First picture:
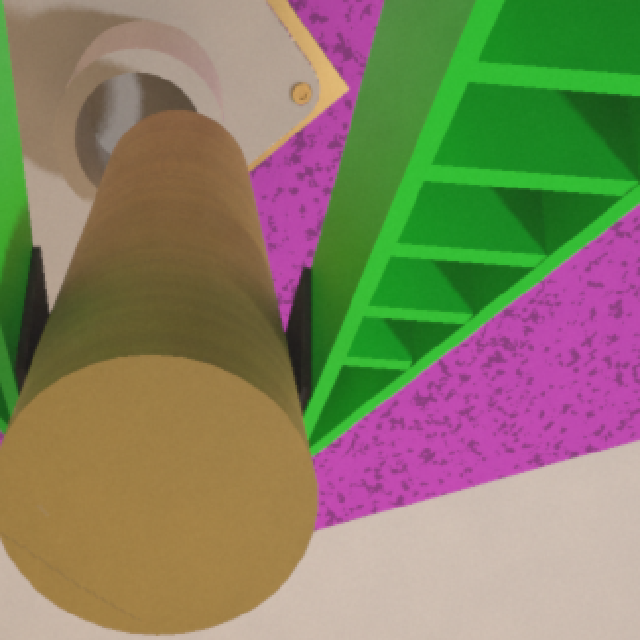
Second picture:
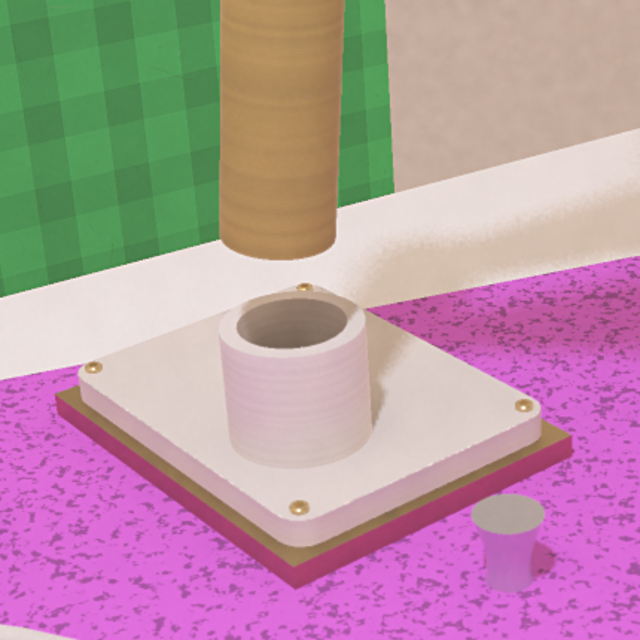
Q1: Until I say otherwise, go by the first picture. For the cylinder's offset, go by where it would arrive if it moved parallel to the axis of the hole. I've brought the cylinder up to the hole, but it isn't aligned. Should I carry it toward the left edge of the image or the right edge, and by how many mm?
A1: The left edge, 9 mm
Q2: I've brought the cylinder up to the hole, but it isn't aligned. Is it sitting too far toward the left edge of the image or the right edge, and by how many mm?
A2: The right edge, 9 mm
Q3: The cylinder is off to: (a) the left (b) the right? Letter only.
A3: b
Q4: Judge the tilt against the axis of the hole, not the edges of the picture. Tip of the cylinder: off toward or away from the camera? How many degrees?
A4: Away, 5.4°
